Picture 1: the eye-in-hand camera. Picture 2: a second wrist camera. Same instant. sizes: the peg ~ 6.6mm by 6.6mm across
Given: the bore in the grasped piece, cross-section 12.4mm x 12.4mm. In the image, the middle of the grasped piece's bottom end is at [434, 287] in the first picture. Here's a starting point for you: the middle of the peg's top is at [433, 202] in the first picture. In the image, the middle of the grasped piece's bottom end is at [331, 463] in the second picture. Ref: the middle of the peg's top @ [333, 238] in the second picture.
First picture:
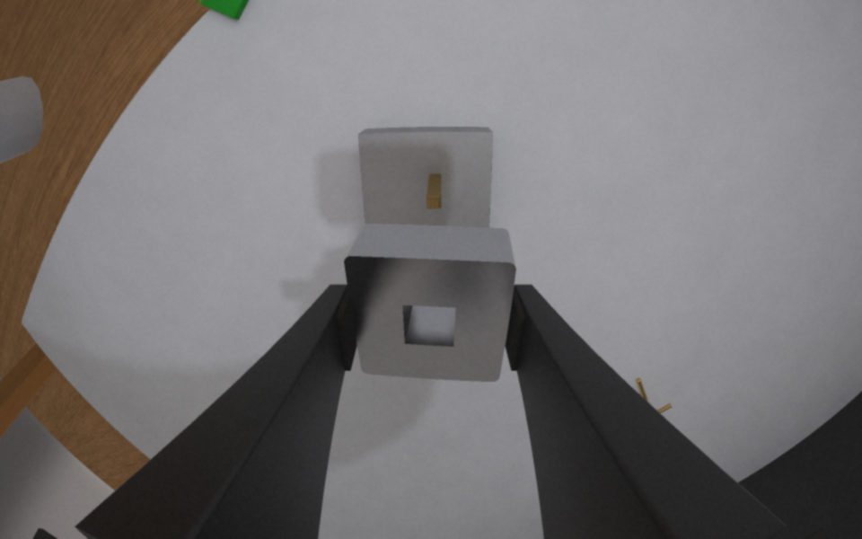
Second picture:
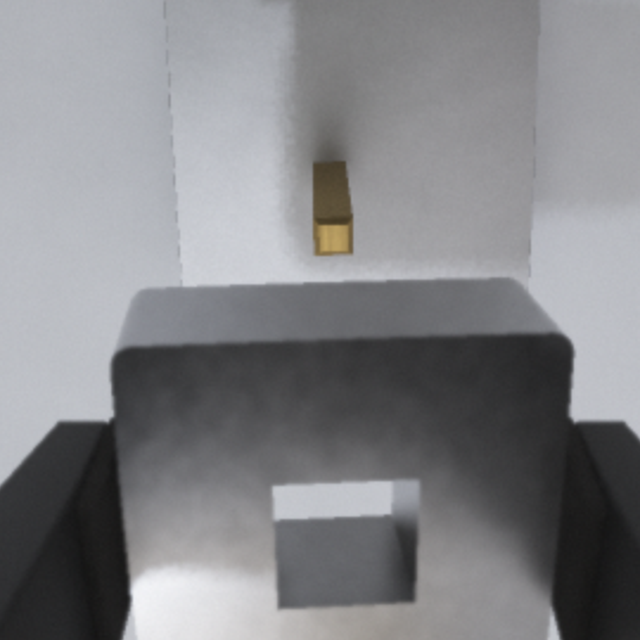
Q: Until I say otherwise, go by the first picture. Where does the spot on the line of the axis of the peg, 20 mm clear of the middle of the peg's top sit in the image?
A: [432, 218]

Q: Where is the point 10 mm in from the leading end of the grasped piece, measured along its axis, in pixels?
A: [431, 309]

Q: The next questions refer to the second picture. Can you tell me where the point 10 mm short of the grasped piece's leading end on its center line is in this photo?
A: [339, 509]

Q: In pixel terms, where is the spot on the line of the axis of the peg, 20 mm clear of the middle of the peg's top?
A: [336, 279]

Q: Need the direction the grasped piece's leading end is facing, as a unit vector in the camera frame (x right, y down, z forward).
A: [-0.09, -0.36, 0.93]

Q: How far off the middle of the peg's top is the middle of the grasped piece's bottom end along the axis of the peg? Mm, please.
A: 74 mm

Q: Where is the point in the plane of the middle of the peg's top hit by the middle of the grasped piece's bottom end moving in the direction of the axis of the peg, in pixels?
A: [322, 239]

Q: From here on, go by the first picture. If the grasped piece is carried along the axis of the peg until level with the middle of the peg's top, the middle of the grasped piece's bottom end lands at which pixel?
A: [437, 202]

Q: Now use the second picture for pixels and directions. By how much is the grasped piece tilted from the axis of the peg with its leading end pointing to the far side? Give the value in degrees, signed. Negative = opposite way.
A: 4

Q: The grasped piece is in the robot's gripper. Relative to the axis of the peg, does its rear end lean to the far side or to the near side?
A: near side

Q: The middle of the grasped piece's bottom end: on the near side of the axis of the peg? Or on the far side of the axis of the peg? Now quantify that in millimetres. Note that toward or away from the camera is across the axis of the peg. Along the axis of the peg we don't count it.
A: 0 mm

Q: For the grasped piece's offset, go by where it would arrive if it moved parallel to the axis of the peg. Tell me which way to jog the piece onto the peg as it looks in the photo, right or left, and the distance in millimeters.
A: Right, 2 millimeters

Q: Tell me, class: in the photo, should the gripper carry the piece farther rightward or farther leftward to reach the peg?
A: It should carry it farther rightward.

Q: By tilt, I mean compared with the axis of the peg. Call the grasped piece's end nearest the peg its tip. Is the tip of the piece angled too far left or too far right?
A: Too far left

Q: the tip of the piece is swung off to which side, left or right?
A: left

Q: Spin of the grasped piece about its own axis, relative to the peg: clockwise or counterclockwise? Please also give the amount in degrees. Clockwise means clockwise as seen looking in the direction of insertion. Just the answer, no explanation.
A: 1° clockwise

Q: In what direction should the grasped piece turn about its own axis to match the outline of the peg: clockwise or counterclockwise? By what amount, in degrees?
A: 1° counterclockwise

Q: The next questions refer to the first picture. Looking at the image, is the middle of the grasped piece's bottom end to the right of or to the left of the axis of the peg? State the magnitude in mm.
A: 2 mm right

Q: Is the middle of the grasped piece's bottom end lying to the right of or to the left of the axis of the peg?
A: right
